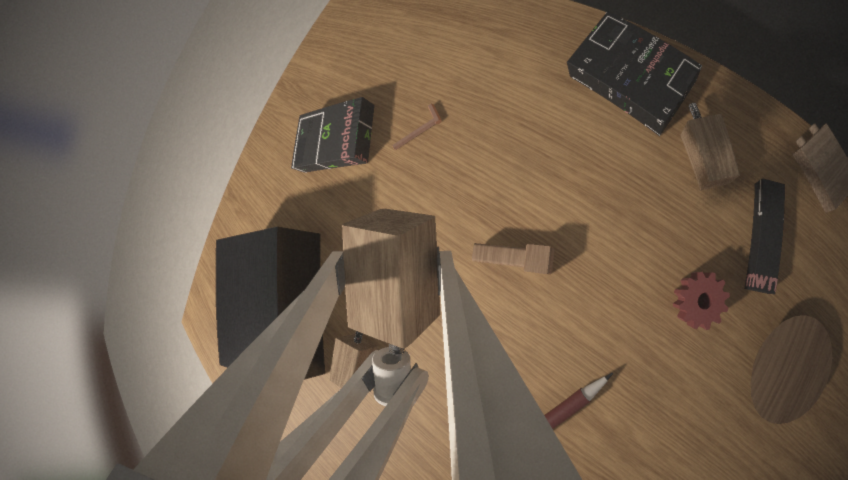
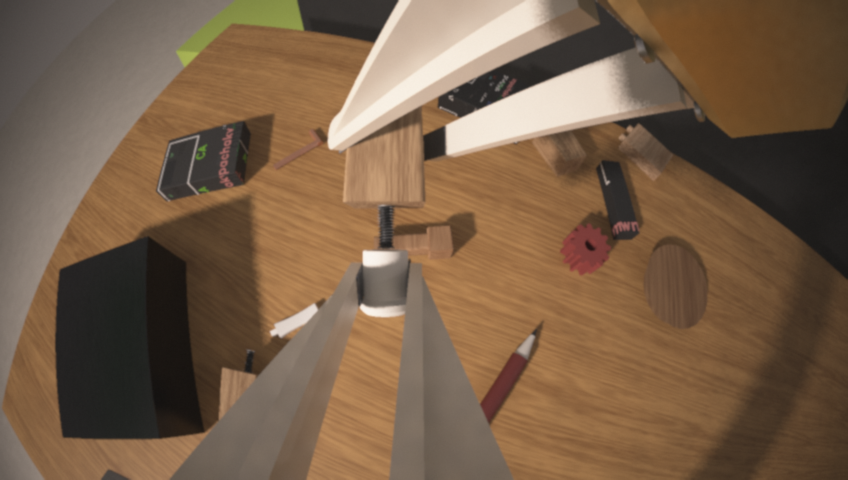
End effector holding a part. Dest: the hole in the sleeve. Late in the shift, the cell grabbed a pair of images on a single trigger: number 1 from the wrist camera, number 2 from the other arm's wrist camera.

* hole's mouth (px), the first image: (391, 357)
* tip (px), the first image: (397, 351)
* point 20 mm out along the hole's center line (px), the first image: (388, 324)
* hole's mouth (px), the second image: (385, 250)
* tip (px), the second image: (386, 248)
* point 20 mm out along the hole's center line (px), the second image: (385, 202)
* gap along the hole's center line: 0.6 mm
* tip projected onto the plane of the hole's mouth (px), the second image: (386, 249)
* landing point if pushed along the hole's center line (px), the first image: (397, 352)

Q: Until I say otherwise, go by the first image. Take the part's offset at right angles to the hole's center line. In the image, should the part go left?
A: Yes

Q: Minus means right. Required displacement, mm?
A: 3.2 mm

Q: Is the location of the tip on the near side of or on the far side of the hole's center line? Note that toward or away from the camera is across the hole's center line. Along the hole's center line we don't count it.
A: far side

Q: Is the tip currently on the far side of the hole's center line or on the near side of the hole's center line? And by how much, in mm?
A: 4.3 mm to the far side
